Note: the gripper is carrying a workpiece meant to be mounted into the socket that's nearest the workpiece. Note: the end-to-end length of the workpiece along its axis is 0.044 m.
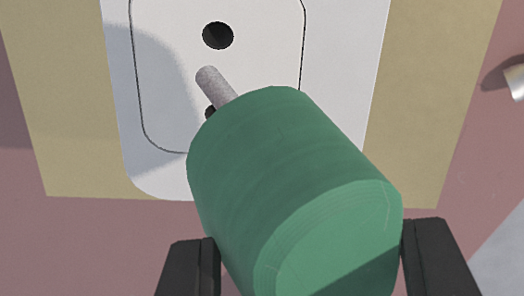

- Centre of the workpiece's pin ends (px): (215, 114)
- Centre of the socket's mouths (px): (218, 77)
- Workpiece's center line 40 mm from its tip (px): (325, 263)
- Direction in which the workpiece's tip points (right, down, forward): [-0.47, -0.61, 0.63]
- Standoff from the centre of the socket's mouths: 12.8 mm
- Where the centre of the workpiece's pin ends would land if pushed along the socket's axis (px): (219, 77)
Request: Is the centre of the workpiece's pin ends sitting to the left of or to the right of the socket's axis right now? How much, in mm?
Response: Right, 0.2 mm
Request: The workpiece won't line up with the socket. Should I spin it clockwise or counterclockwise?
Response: Spin it 10° clockwise.
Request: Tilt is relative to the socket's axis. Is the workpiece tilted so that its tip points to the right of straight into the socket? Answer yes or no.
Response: no
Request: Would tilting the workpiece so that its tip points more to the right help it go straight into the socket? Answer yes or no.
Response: yes
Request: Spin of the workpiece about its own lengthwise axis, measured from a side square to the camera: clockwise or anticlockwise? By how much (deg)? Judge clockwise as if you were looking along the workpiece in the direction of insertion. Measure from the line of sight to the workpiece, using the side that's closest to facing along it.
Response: Clockwise, 17°
